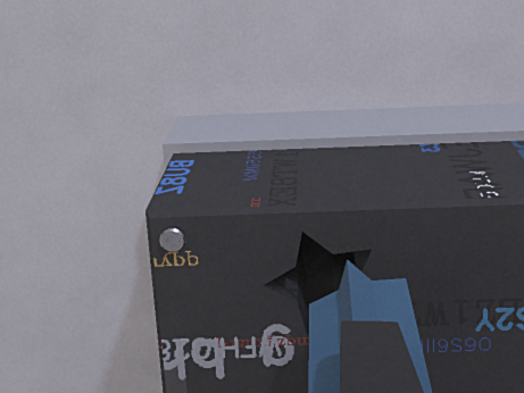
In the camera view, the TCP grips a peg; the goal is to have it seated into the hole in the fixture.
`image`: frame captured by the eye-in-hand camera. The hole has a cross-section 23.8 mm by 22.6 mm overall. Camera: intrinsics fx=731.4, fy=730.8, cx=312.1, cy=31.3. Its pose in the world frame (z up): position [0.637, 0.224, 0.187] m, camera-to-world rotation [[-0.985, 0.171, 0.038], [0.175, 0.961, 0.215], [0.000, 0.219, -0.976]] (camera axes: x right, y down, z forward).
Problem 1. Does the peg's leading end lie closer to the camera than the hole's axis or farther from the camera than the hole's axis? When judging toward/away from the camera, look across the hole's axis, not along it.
Closer
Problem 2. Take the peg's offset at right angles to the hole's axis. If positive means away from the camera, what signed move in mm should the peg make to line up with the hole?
+1.3 mm
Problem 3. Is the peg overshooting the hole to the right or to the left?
right
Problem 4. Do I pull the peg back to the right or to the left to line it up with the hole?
left
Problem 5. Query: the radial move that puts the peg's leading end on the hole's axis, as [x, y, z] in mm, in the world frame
[7.3, 0.6, 0.0]
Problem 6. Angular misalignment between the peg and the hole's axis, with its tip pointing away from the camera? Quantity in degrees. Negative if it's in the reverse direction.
0.3
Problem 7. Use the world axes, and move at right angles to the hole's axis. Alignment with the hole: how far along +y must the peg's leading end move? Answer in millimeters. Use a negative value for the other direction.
0.6
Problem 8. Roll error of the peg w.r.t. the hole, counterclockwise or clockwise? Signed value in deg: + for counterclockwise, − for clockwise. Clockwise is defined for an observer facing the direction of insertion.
-3.5
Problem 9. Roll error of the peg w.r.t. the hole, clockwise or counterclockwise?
Clockwise
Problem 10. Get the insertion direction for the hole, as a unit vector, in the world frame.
[0.00, 0.00, -1.00]
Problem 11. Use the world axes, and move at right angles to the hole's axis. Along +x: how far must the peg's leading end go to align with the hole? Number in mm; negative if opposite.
7.3
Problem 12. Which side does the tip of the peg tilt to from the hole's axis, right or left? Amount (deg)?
0.0°
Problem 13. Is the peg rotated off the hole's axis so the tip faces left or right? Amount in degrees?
0.0°
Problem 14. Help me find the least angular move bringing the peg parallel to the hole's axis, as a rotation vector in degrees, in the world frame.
[0, 0, 0]
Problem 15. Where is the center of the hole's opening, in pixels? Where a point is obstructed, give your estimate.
(323, 283)
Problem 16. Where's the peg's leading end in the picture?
(361, 303)
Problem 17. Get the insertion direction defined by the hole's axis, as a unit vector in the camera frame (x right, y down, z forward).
[0.00, -0.22, 0.98]
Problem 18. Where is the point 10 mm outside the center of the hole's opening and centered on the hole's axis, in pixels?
(324, 312)
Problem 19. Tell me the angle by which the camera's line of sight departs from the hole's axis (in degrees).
31.6
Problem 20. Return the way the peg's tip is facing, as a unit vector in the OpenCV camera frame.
[0.00, -0.21, 0.98]
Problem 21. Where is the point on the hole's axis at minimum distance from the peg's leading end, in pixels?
(324, 311)
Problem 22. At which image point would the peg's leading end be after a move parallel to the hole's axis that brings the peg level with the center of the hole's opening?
(358, 275)
